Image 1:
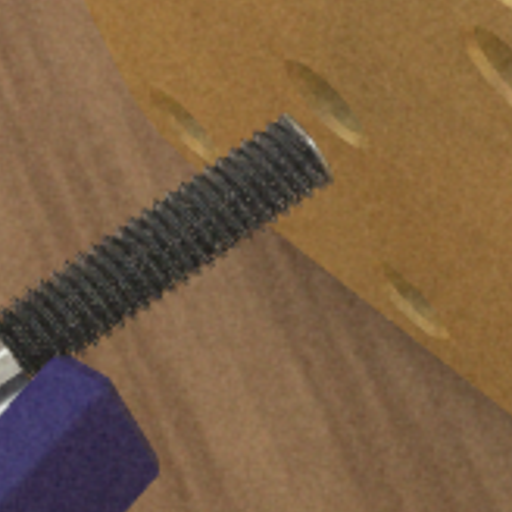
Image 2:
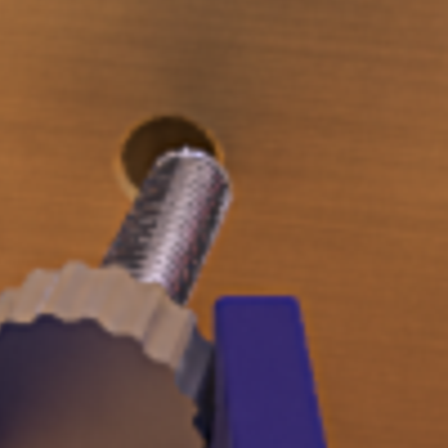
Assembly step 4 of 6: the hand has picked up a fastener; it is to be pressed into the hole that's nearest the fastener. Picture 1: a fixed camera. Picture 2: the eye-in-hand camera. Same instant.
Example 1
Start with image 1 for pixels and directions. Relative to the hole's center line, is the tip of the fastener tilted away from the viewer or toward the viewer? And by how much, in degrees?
Toward, 5°
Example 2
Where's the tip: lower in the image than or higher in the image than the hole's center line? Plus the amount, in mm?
Lower, 2.4 mm
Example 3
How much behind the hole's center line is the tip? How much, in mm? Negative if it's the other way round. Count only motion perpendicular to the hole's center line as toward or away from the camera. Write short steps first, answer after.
Image 1: tip at (310, 146), hole at (326, 103)
Image 2: tip at (190, 186), hole at (168, 164)
Let g be the gap along the axis, d the offset away from image 1's camera, and s the offset downward in image 1
s ≈ 2.4 mm
In image 1 it looks 4.4 mm out along the axis: 0.97 g + 0.25 d = 4.4
In image 2 it looks 2.0 mm out along the axis: 0.47 g + 0.77 d + 0.43 s = 2.0
Solving: g = 5.0 mm, d = -1.8 mm
Answer: -1.8
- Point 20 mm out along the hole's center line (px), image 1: (187, 223)
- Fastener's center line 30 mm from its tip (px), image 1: (73, 309)
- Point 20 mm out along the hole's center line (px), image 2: (150, 252)
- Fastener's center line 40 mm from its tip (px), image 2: (96, 380)
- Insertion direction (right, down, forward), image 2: [0.13, -0.45, 0.88]
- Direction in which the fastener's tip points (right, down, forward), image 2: [0.27, -0.43, 0.86]
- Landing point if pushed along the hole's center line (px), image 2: (194, 166)
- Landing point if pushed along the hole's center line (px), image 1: (344, 116)
